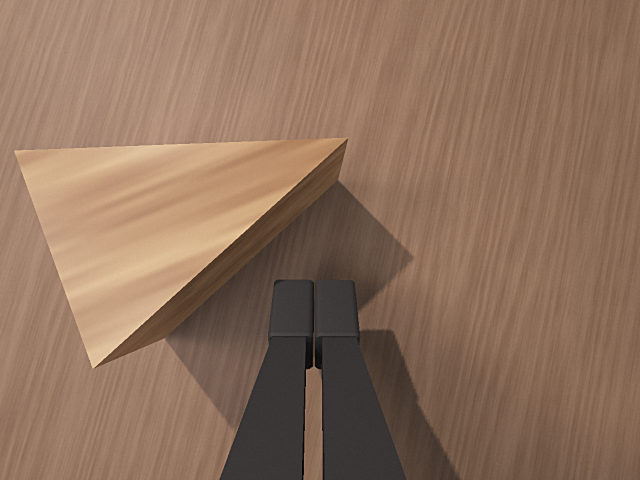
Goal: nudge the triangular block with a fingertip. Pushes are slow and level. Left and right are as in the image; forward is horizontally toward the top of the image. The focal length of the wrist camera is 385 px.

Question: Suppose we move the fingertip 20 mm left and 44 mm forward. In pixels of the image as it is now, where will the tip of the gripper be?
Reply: [240, 130]

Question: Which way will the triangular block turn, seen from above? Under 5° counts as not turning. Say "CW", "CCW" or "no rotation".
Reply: CCW
